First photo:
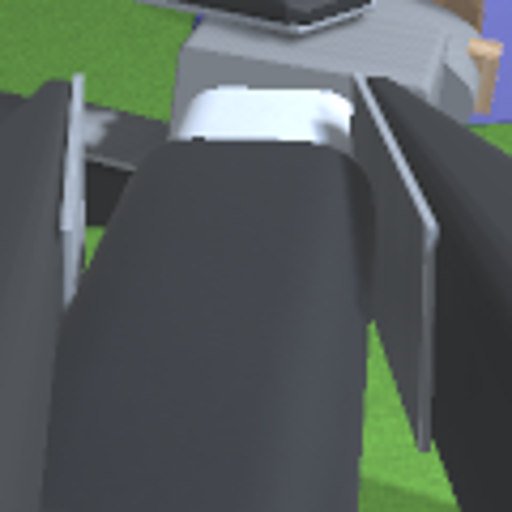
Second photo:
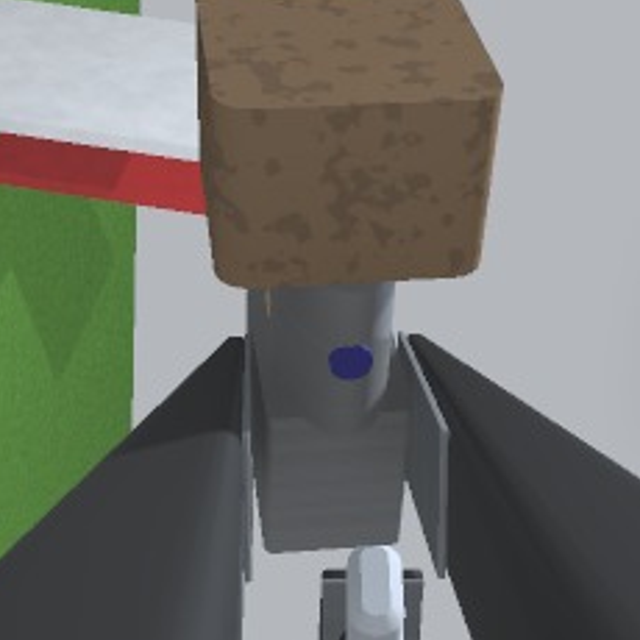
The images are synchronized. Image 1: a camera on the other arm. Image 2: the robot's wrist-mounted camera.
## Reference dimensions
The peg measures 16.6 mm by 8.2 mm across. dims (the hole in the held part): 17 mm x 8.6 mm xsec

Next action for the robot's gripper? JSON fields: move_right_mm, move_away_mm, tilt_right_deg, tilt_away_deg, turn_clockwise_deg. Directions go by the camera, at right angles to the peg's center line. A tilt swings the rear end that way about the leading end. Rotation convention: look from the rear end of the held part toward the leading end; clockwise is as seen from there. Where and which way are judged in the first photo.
{"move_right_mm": -2.3, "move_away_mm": -7.6, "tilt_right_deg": -5, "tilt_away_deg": 4, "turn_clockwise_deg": 8}

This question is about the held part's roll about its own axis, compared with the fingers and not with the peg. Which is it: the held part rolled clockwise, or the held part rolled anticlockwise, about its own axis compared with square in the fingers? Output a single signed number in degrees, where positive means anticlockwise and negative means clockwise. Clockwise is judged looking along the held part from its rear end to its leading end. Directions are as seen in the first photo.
5.5

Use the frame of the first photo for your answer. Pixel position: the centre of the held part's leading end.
(291, 146)

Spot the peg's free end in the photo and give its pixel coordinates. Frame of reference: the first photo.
(271, 127)

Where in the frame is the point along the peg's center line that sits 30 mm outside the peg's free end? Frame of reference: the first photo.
(291, 53)

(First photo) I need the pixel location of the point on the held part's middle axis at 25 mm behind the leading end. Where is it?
(325, 77)

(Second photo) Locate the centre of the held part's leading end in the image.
(319, 479)

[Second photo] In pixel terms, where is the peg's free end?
(375, 579)

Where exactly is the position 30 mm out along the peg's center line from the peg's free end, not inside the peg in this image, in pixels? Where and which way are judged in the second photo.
(378, 443)

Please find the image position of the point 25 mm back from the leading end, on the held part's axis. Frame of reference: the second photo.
(326, 334)

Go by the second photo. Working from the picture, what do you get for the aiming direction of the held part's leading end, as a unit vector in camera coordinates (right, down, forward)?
[-0.02, 0.79, 0.61]

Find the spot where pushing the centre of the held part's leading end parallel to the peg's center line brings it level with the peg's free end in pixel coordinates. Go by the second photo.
(321, 576)

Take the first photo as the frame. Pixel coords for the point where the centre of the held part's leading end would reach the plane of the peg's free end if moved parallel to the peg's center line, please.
(277, 210)

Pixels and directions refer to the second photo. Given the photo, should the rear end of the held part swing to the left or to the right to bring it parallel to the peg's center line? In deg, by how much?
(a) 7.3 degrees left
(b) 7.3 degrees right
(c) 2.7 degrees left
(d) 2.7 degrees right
c

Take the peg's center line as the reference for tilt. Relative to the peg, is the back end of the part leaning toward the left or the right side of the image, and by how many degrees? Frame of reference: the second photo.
Toward the right side, 2.7 degrees
